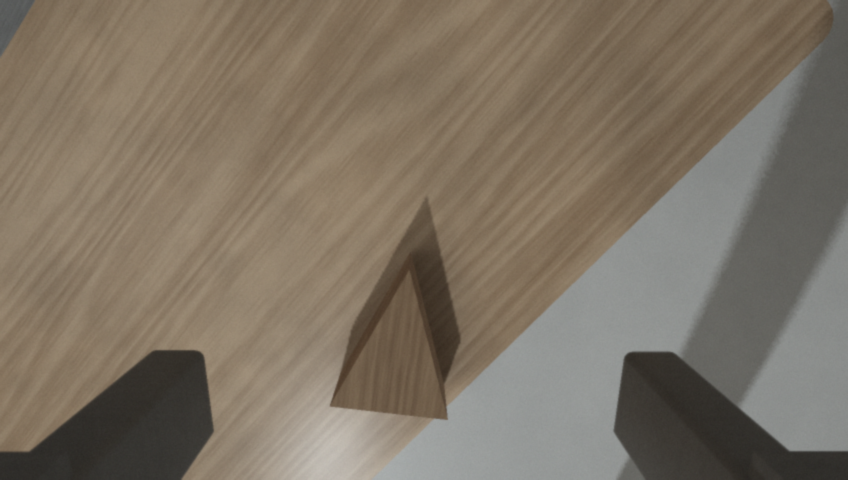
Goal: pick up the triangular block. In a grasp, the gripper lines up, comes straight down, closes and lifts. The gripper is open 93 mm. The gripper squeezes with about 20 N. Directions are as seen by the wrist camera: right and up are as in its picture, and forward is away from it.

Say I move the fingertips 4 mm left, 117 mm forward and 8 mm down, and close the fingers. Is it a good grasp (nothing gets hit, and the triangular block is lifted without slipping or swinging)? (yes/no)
yes

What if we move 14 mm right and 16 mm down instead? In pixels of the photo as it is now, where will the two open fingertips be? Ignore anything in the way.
(275, 460) and (678, 459)

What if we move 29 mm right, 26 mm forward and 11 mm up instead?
(355, 322) and (673, 324)
